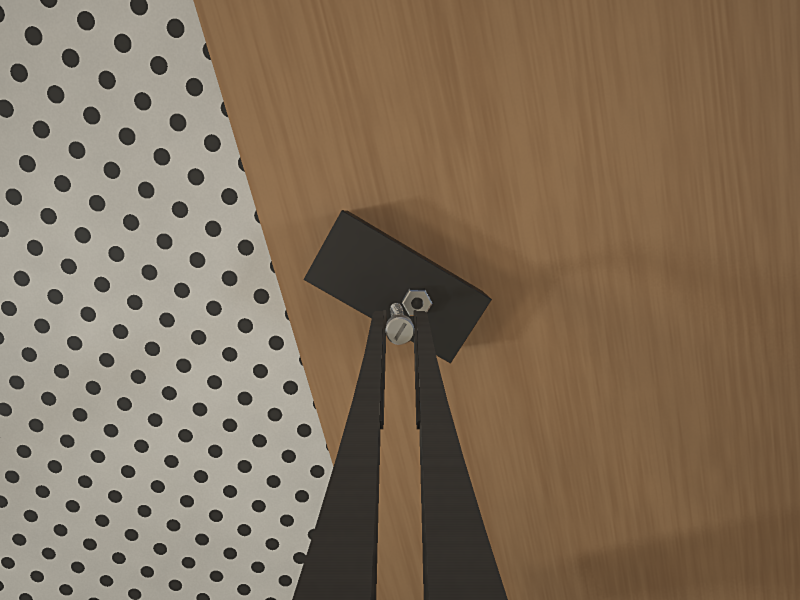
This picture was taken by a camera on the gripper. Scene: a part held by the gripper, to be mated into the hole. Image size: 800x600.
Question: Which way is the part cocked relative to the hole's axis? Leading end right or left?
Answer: left
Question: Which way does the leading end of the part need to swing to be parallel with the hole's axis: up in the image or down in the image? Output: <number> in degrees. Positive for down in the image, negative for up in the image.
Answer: 1
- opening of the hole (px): (417, 303)
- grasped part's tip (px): (396, 308)
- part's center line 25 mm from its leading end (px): (400, 330)
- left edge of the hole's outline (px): (411, 303)
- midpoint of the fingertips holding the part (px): (400, 315)
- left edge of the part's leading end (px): (390, 308)
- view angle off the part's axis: 14 degrees
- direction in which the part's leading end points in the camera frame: [-0.05, -0.21, 0.98]
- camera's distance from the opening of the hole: 14.3 cm
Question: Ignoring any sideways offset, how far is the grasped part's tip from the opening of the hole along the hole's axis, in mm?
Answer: Hard to tell from nearly end-on: roughly 0 to 13 mm. A look from the side would help.
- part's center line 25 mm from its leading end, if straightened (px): (395, 329)
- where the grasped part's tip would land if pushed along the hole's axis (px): (396, 303)
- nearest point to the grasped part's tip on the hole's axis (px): (418, 308)
